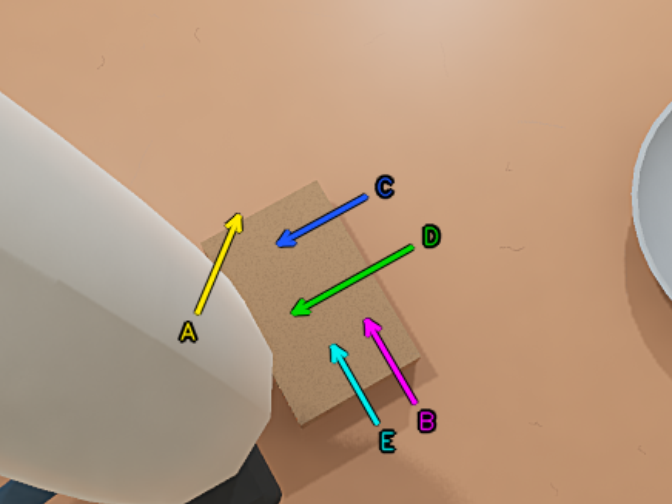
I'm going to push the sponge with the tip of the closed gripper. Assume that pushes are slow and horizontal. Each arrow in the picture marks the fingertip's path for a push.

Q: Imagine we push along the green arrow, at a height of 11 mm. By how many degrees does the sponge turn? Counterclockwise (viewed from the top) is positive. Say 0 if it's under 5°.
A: 0
